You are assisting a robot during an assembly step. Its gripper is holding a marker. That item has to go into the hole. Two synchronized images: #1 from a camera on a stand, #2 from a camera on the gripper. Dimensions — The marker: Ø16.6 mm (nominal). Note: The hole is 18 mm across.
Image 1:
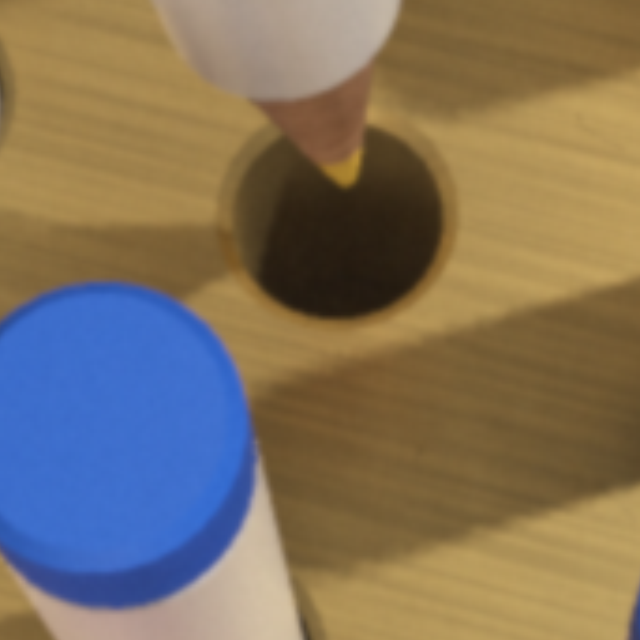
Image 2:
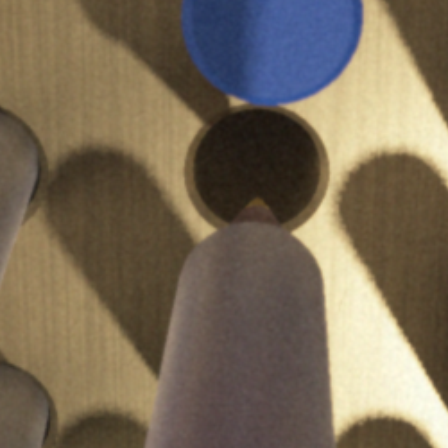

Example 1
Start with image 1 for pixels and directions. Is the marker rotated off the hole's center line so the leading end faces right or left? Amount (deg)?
Right, 5 deg

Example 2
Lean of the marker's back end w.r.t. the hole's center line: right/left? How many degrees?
Left, 5 deg

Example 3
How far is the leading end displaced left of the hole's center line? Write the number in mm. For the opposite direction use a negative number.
-1

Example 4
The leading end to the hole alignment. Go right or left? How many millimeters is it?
Left, 1 mm

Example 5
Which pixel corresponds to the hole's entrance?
(337, 213)

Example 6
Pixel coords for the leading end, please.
(346, 176)

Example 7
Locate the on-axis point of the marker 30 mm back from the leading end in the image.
(294, 28)

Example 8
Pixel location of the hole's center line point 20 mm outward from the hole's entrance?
(328, 124)

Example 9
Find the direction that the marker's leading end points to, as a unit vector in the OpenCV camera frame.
[0.13, 0.34, 0.93]

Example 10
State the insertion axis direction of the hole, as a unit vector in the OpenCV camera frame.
[0.04, 0.35, 0.94]

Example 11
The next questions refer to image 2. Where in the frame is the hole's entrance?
(256, 172)

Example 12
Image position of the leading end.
(257, 204)

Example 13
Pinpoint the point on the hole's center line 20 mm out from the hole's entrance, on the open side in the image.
(259, 224)

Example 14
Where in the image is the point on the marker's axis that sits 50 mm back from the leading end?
(249, 332)

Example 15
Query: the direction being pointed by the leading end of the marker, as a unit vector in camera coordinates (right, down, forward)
[0.03, -0.30, 0.95]

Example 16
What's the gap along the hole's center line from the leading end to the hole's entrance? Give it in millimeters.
10 mm

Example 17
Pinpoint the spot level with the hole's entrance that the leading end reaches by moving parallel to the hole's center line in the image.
(256, 180)

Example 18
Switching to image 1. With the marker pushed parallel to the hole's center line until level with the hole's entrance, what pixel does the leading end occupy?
(349, 217)
